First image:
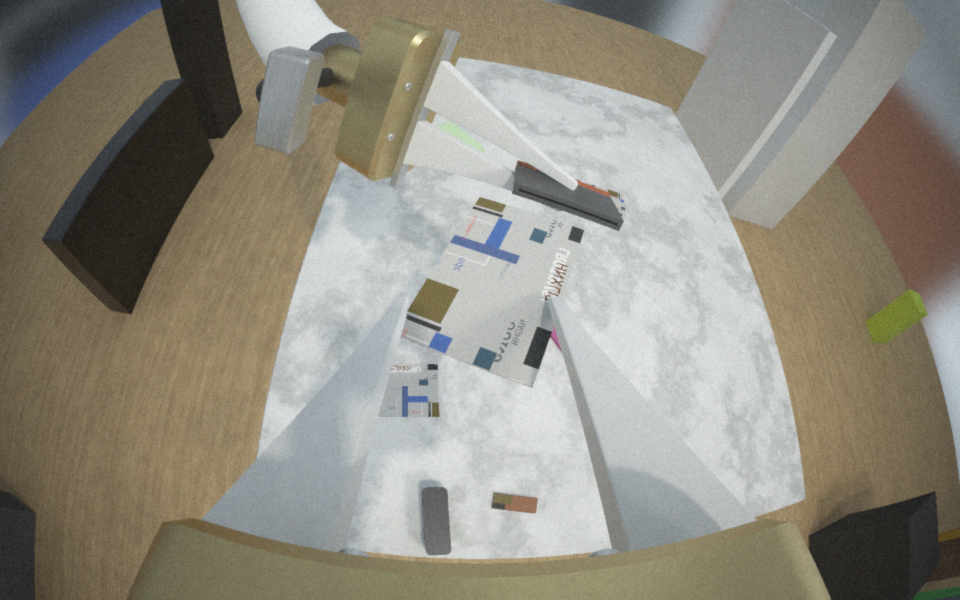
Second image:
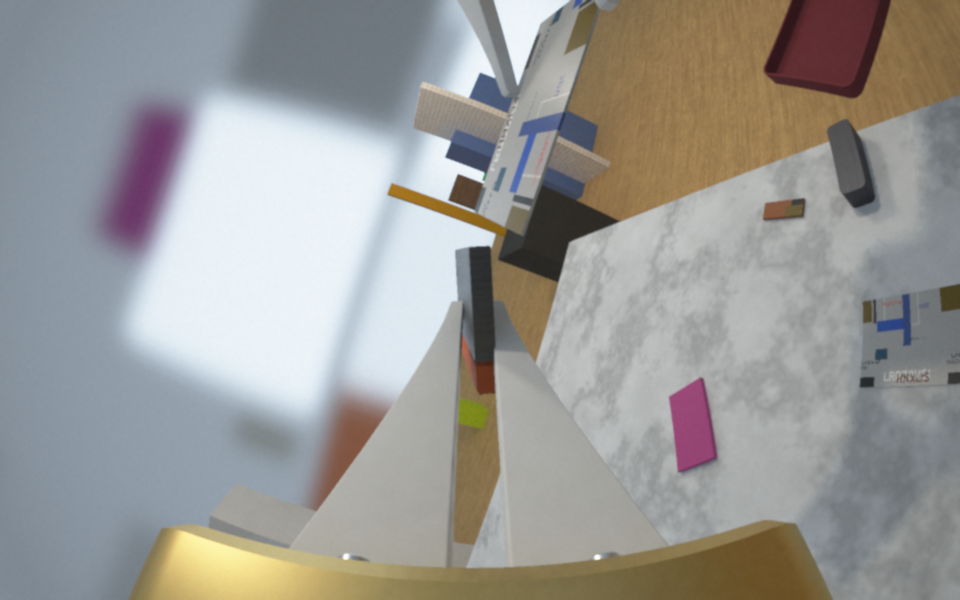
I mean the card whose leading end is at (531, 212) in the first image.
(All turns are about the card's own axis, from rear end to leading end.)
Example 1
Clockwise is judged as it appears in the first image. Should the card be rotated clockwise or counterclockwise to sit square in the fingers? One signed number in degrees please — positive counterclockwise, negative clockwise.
3
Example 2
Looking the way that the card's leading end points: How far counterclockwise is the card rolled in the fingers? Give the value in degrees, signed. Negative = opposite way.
-3
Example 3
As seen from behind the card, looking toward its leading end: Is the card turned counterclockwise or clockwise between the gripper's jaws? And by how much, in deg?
3° clockwise
